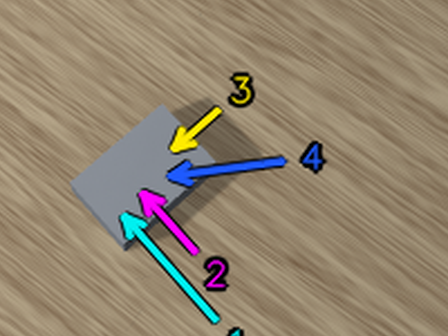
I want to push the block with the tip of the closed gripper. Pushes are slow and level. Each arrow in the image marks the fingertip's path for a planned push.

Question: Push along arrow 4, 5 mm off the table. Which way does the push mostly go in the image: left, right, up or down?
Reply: left

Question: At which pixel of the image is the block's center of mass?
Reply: [143, 177]

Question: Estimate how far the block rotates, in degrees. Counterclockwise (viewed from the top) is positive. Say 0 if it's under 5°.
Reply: 0
